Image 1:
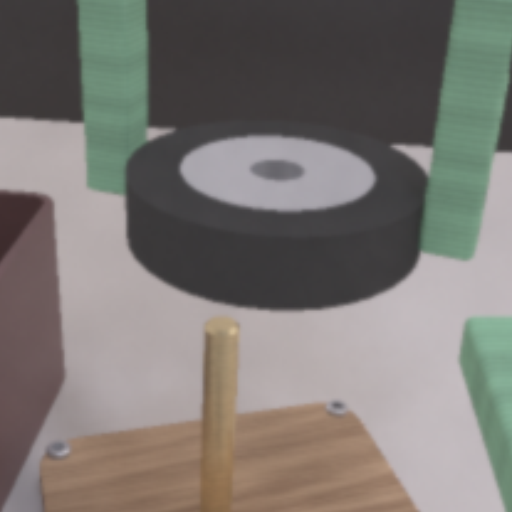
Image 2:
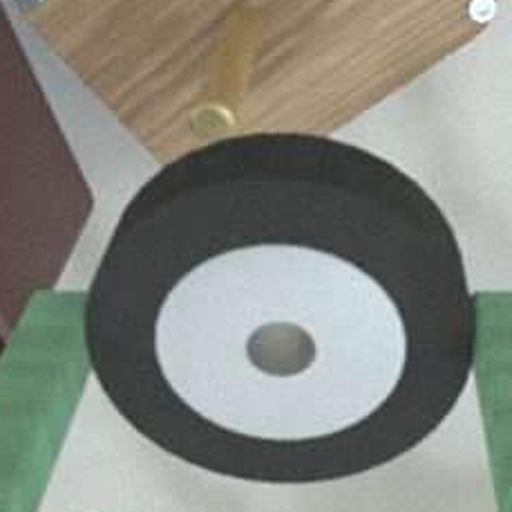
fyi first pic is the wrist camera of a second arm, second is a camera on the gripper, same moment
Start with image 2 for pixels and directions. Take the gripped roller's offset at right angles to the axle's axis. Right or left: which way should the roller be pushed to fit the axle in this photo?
It should be pushed to the left.

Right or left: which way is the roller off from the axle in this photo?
It's off to the right.

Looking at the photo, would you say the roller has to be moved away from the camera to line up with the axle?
No

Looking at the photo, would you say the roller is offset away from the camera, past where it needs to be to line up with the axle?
Yes
